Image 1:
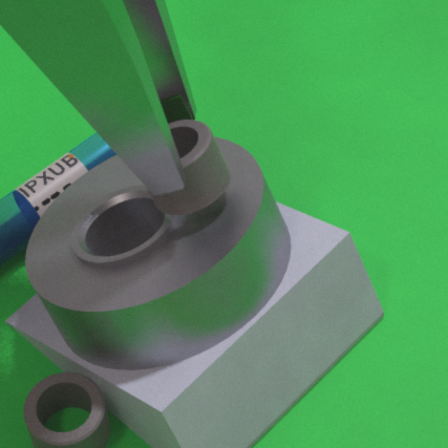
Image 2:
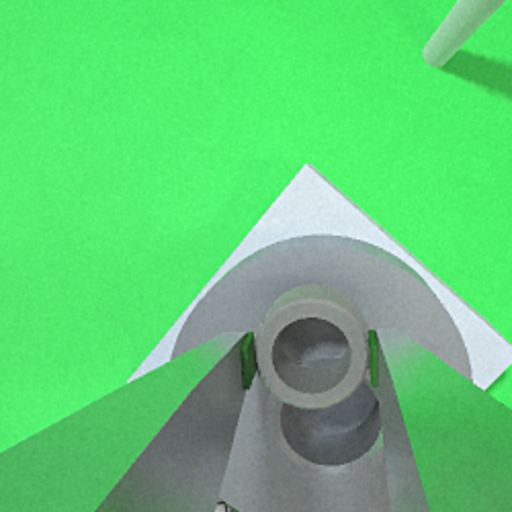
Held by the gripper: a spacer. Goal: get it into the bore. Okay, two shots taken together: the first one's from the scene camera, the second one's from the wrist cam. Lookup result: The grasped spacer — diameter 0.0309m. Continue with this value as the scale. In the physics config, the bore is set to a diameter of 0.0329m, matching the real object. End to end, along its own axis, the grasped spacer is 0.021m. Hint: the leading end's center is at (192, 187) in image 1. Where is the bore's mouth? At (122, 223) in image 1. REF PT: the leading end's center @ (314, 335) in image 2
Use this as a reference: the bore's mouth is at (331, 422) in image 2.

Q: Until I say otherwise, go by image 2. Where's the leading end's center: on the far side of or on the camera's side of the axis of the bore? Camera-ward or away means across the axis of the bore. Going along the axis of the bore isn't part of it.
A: camera's side
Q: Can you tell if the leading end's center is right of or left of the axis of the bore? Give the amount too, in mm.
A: left, 7.1 mm
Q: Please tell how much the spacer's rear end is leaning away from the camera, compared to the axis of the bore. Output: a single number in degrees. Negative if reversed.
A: 0.0
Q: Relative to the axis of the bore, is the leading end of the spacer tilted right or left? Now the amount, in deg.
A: 0.0 degrees
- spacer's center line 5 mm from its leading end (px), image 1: (187, 177)
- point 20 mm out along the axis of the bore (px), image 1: (102, 184)
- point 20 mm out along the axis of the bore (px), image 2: (330, 449)
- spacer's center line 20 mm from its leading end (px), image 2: (311, 355)
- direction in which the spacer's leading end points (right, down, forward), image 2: [-0.02, -0.27, 0.96]
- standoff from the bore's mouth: 6.1 mm
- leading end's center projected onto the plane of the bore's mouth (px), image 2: (315, 330)
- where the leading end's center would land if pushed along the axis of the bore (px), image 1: (198, 198)
